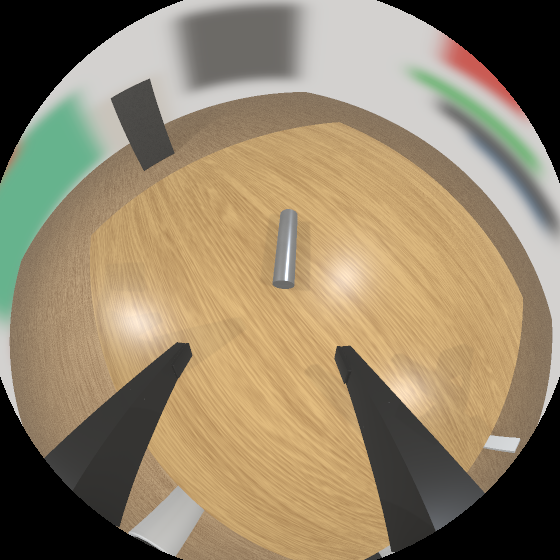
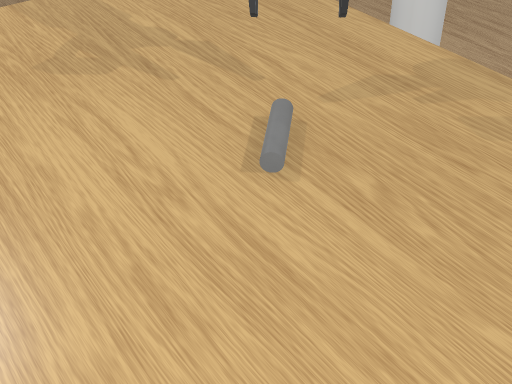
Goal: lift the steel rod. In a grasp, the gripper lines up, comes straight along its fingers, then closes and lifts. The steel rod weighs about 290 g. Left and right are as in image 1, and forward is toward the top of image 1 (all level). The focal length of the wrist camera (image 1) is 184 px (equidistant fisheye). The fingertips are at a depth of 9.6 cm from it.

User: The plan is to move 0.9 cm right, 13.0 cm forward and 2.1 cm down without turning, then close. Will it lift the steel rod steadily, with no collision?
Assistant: No.

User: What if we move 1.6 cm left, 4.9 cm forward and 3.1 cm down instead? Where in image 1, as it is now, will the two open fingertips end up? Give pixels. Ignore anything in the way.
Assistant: (198, 291) and (299, 291)

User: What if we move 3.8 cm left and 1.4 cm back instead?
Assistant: (142, 361) and (267, 378)

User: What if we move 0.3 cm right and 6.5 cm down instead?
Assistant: (225, 353) and (317, 354)

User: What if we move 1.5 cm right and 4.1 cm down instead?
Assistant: (231, 353) and (338, 352)
